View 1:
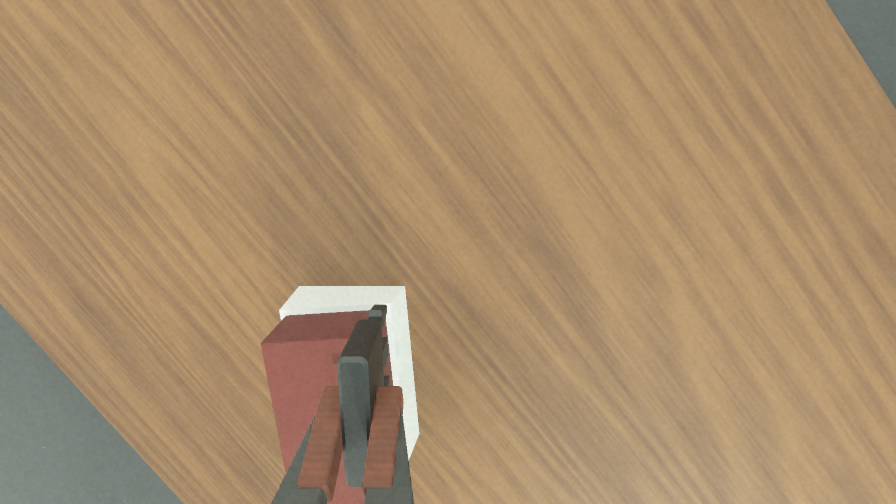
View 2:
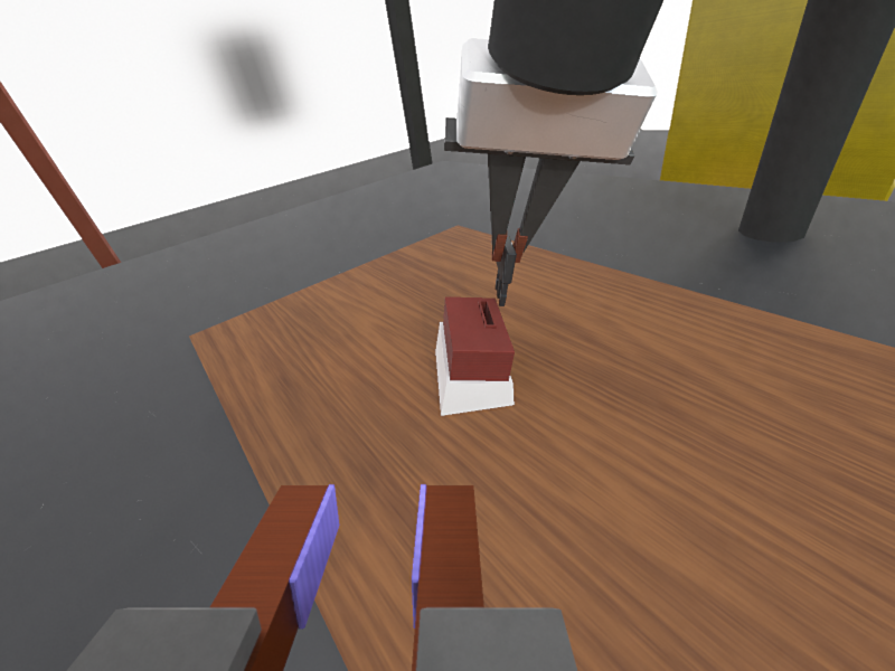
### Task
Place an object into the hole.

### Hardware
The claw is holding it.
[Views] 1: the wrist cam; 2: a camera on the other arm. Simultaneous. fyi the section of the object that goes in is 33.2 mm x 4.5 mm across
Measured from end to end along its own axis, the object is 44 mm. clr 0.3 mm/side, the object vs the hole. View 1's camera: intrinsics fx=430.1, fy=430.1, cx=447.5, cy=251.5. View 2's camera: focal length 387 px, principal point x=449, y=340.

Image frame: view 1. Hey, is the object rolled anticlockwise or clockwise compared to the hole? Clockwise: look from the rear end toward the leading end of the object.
clockwise
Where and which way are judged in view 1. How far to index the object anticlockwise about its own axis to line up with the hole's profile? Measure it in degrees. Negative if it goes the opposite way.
4
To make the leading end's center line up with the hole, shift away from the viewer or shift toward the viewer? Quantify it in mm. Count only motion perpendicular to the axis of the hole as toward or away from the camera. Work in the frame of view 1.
28.0 mm away
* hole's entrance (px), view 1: x=350, y=409
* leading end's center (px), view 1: x=381, y=345
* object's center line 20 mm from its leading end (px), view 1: x=371, y=375
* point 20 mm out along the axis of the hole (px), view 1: x=336, y=447
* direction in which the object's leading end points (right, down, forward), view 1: [0.00, -0.25, 0.97]
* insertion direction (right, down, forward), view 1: [0.00, -0.25, 0.97]
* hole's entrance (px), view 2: x=486, y=312
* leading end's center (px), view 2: x=499, y=296
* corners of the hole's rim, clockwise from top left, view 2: x=480, y=301, x=486, y=301, x=494, y=325, x=487, y=324
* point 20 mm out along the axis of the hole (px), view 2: x=490, y=288
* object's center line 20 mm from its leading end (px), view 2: x=503, y=273
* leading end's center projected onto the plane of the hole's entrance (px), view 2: x=499, y=297
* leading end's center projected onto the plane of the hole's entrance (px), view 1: x=381, y=344
